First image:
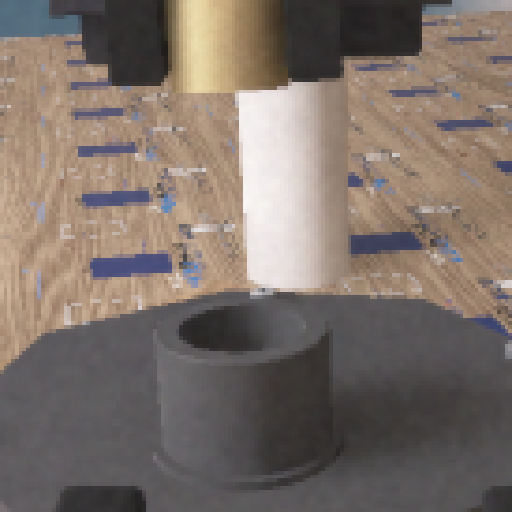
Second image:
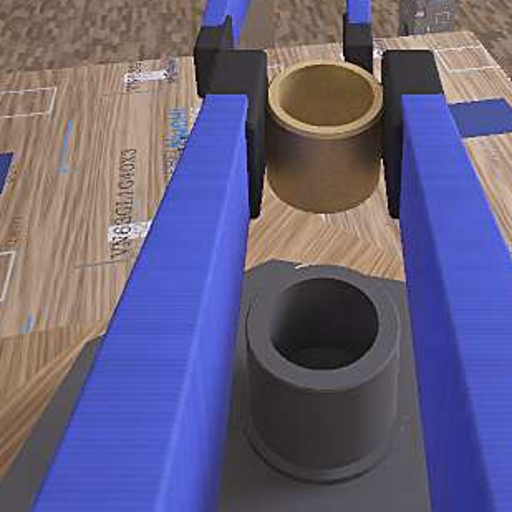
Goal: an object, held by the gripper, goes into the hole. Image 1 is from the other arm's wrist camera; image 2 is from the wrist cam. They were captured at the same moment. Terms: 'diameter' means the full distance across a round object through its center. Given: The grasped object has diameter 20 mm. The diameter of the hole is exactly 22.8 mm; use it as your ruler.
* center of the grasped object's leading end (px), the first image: (230, 89)
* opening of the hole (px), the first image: (242, 327)
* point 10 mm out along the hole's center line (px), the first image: (239, 274)
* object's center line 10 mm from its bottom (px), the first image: (226, 27)
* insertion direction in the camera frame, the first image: [0.03, 0.92, 0.39]
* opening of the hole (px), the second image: (322, 320)
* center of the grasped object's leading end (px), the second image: (322, 169)
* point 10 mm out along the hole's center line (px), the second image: (322, 283)
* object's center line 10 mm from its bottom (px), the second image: (324, 126)
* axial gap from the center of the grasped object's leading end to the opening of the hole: 0.0414 m
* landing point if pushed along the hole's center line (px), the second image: (323, 341)
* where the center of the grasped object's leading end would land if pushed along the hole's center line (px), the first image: (242, 317)

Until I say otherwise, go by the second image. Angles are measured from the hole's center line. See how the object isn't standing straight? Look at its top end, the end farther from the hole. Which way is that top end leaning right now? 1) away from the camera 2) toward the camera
2

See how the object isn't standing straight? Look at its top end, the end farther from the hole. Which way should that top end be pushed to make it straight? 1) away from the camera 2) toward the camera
1

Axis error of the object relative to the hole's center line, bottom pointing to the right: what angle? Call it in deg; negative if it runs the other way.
-1

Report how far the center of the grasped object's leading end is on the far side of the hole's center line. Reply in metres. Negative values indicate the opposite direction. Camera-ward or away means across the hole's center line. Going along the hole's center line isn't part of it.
-0.0049

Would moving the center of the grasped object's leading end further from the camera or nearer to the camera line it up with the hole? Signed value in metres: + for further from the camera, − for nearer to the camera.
0.0049

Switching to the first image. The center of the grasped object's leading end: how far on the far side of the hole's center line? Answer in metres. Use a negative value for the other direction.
0.0049
